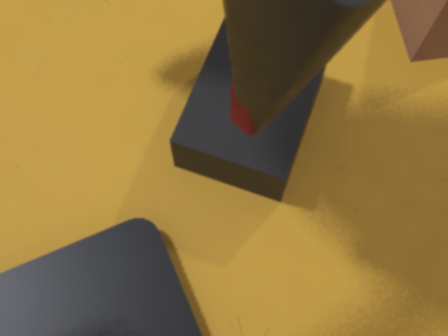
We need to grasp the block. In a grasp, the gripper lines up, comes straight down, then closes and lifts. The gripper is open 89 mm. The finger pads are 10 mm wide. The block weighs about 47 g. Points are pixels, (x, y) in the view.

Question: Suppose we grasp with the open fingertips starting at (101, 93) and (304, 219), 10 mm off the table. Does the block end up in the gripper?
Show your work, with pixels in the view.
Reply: Way in: clear.
The fingers overlap it by 13 mm from their tips.
Width at the pads: 41 mm
Once gripped, the pads press on it head-on.
Weight: about 47 g
Center of mass: (252, 107), 26 mm horizontally from the middle of where it's gripped
The pads can hold that.
Answer: Yes
